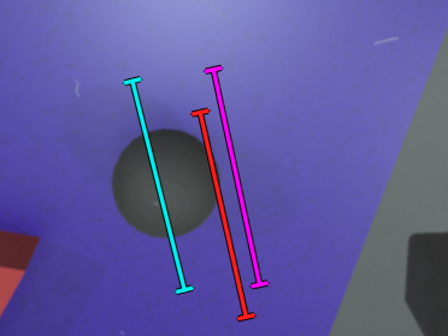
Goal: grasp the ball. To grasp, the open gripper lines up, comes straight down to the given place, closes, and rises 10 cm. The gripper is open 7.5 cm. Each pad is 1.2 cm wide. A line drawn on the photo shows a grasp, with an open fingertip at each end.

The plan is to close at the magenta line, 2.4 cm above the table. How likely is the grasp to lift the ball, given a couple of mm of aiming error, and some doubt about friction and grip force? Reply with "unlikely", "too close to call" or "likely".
unlikely
